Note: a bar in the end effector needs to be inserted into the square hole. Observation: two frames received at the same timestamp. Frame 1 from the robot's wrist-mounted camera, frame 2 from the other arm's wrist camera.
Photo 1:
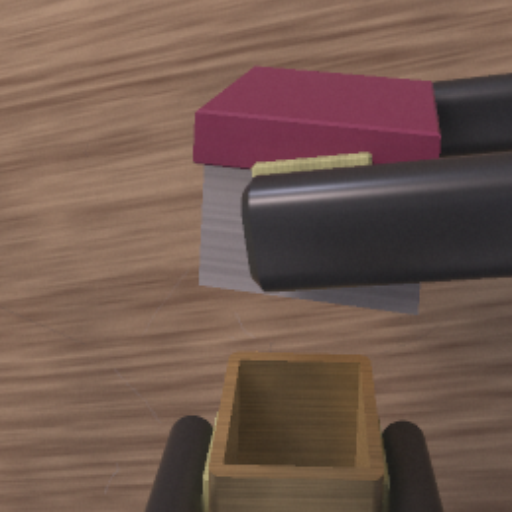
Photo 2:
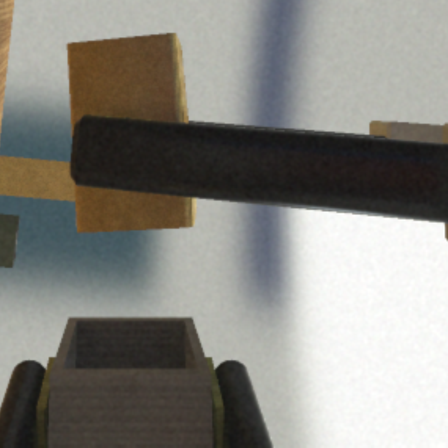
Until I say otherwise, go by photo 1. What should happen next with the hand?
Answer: Tilt the bar's back end 4° closer to the camera, pivoting on its tip. Turn it 9° counterclockwise, as seen from its back end. Move the bar 3 mm right and 3 mm farther from the camera. Then guide it straight in.
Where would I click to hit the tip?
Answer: (298, 408)
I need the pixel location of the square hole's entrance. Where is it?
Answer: (321, 248)
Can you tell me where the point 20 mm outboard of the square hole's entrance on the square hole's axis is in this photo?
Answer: (315, 348)
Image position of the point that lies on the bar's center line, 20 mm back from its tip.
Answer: (295, 501)
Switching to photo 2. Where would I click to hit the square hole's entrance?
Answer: (130, 341)
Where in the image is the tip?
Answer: (141, 218)
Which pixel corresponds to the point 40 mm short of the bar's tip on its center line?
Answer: (130, 75)
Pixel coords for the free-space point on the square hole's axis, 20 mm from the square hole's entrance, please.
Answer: (130, 260)
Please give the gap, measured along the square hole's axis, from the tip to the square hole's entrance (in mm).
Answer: 30 mm
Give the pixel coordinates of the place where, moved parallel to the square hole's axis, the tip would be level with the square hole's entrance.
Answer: (141, 338)
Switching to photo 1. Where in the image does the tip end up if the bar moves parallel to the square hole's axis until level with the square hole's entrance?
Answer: (307, 254)
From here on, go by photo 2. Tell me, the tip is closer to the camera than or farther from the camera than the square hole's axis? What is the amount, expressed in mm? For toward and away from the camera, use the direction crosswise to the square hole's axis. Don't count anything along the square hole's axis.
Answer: farther, 2 mm
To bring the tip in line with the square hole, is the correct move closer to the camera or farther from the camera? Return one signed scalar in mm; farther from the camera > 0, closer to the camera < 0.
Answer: -2
